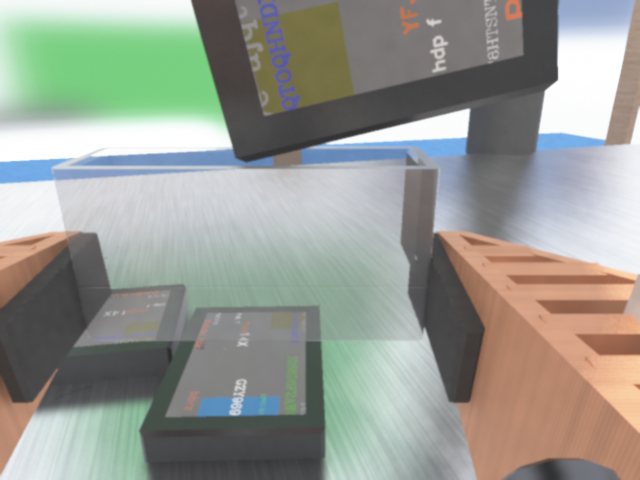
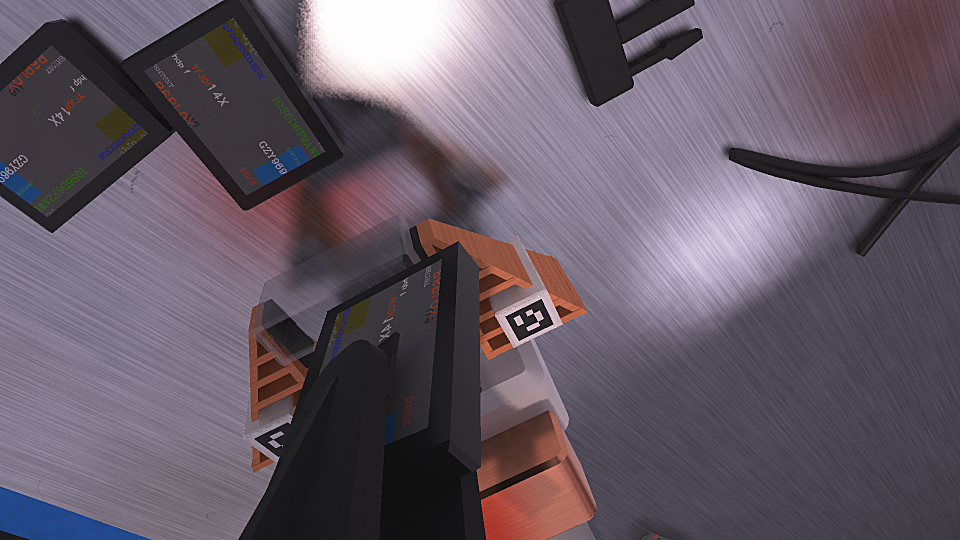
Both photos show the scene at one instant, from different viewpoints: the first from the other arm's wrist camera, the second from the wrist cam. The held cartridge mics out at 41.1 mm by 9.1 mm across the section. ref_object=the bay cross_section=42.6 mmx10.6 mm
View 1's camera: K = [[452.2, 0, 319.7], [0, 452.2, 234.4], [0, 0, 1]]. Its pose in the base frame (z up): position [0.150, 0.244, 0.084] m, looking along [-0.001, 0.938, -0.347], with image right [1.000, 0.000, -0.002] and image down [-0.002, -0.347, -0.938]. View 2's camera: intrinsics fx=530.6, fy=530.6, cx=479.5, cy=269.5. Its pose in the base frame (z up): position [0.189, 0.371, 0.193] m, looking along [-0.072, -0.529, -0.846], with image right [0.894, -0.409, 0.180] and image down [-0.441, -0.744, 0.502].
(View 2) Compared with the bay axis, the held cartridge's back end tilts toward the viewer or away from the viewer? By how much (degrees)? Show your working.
If it were straight, the held cartridge would be seen about 33° from end-on
It's seen about 40° from end-on
Its back end leans 40 - 33 = 7° away from the viewer, so its leading end points toward the viewer
Answer: away, 7°

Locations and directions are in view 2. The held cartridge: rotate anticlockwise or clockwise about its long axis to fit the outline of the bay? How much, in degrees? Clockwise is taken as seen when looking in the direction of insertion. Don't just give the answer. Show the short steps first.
Across its leading end, its midline runs from (342, 317) to (465, 253)
Matched to the bay, that would run from (336, 310) to (471, 261)
So it's rolled about 8° anticlockwise
Answer: clockwise, 8°

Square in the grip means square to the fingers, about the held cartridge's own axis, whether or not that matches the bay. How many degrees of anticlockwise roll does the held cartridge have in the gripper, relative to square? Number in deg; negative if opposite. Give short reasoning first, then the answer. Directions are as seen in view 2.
Across its leading end, its midline runs from (342, 317) to (465, 253)
Square in the fingers, that would run from (354, 326) to (454, 242)
So it's rolled about 13° clockwise
Answer: -13

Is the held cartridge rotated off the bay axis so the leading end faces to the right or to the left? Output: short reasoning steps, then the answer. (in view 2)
Leading end at (401, 286)
10 mm back along its center line: (396, 313)
If it were straight, that would be at (404, 309)
The difference has a component of 7.3 px to the left
At about 4.22 px/mm, that's 7.3 / 4.22 = 1.7 mm
Its back end leans asin(1.7 / 10) = 10° that way, so its leading end points to the right
Answer: right

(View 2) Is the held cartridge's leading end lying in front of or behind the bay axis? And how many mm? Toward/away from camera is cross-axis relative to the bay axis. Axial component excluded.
in front, 9.9 mm

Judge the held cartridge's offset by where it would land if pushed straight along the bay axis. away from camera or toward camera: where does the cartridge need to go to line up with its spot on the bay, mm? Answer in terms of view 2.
away from camera, 9.9 mm

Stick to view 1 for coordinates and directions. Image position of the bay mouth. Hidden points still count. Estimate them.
(253, 156)

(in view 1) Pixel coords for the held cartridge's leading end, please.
(391, 122)

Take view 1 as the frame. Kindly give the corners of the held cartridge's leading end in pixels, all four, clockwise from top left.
(246, 152), (516, 88), (546, 90), (246, 162)

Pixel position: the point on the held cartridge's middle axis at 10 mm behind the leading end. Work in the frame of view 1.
(379, 41)

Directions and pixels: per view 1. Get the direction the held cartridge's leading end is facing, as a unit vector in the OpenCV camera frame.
[0.21, 0.91, 0.37]

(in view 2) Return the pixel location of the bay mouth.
(341, 312)

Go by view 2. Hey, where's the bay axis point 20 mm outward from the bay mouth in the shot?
(339, 361)

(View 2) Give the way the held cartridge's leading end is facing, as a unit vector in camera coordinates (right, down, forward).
[-0.01, -0.61, 0.79]

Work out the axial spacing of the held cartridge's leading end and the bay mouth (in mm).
4.2 mm

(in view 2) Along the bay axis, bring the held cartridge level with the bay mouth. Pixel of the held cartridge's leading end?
(400, 278)

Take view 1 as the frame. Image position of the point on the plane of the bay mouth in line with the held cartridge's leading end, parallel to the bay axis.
(389, 154)

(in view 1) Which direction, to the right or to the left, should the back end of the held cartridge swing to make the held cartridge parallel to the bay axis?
right
